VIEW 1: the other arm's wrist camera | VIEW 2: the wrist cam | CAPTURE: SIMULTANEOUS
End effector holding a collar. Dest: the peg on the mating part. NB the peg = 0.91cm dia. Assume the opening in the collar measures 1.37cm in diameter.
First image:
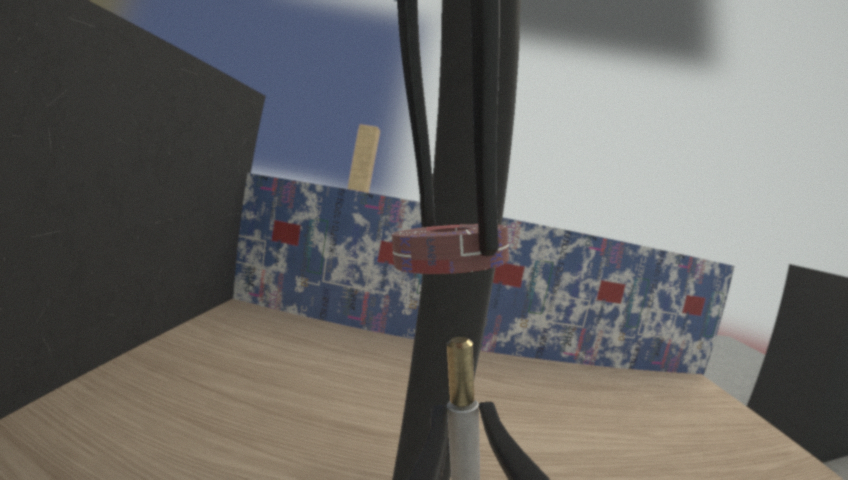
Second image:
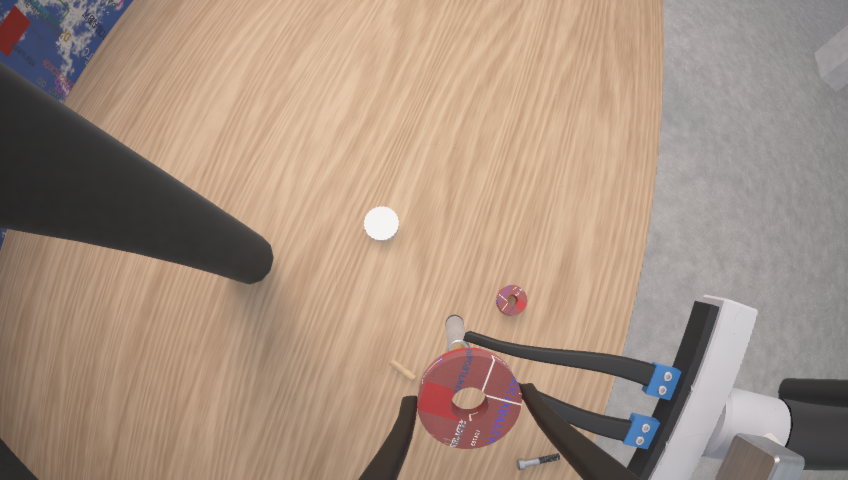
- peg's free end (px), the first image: (459, 339)
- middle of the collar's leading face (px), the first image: (451, 262)
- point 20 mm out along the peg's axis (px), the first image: (456, 284)
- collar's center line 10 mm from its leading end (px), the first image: (449, 232)
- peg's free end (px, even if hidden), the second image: (461, 367)
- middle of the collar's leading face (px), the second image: (468, 393)
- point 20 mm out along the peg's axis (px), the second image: (464, 382)
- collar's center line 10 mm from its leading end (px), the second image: (469, 403)
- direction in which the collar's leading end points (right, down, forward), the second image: [0.02, 0.00, 1.00]
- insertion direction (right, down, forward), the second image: [0.01, 0.00, 1.00]
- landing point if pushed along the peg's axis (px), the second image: (463, 370)
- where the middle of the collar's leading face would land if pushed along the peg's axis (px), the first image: (455, 341)
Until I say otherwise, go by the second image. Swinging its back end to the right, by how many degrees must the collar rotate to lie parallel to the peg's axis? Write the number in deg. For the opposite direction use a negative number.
0
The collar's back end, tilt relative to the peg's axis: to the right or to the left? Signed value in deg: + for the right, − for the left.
0
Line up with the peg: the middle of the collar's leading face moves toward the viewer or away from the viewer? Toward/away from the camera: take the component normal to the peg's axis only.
toward
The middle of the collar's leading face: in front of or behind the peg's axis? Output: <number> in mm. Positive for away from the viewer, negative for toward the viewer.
1.9
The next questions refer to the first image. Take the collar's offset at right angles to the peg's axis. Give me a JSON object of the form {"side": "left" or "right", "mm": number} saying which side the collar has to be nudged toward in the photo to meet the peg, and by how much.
{"side": "right", "mm": 1.3}
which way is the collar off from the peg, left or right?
left
